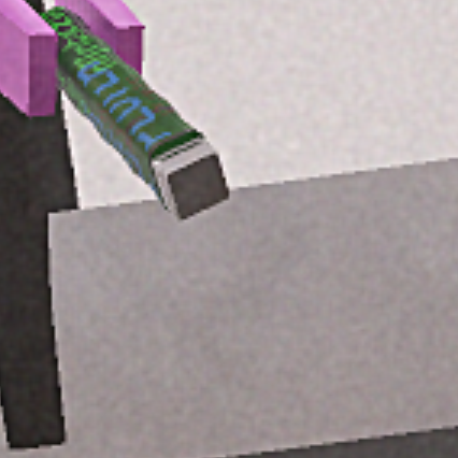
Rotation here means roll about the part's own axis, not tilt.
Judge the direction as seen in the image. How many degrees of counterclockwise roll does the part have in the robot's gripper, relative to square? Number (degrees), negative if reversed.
20
